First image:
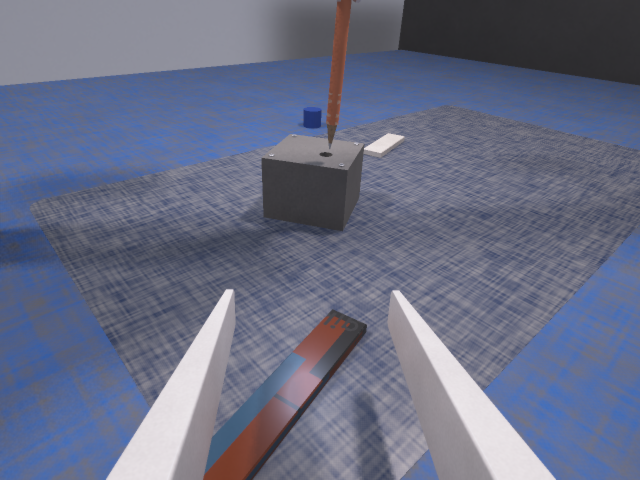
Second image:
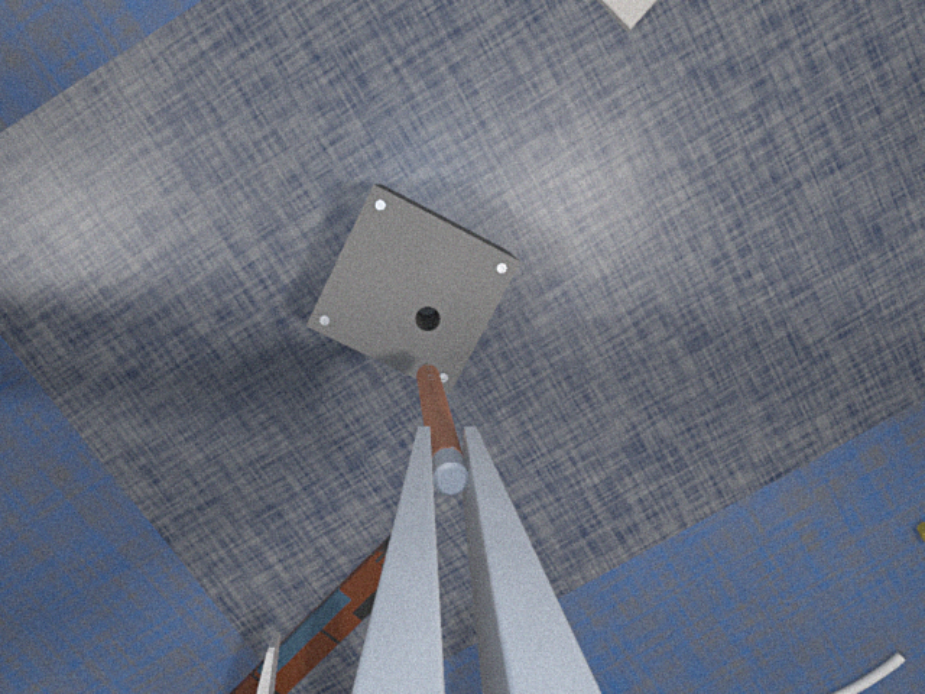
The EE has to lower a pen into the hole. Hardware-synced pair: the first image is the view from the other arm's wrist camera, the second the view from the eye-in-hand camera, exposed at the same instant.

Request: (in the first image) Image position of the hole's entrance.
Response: (326, 154)

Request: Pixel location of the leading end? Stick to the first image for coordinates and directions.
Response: (329, 149)

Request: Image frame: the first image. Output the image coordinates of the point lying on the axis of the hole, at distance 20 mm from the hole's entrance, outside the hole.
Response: (327, 127)

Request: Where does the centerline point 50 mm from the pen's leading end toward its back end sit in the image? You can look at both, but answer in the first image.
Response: (337, 70)

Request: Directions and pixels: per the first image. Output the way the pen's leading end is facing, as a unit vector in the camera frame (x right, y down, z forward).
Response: [-0.09, 0.86, 0.50]

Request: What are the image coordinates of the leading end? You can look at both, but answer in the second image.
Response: (425, 363)

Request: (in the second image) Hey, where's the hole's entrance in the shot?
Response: (427, 318)

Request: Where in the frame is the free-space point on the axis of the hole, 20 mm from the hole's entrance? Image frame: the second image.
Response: (428, 330)

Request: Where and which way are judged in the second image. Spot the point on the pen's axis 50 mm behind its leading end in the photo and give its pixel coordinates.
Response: (434, 403)

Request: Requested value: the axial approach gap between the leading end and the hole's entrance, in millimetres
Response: 9.4 mm

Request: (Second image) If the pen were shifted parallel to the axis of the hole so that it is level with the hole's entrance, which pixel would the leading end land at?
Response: (425, 357)

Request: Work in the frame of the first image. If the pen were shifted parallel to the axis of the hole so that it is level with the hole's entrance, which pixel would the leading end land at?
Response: (328, 162)

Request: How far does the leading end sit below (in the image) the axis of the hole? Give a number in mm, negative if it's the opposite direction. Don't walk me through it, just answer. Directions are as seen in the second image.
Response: 15.3

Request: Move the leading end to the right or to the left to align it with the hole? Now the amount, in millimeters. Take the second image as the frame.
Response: right, 1.2 mm

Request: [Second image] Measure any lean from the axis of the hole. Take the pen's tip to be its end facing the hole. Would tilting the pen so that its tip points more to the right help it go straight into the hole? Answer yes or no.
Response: yes

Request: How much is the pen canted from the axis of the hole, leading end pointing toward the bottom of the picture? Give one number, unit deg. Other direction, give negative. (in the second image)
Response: 1

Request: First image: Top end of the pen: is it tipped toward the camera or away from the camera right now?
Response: away
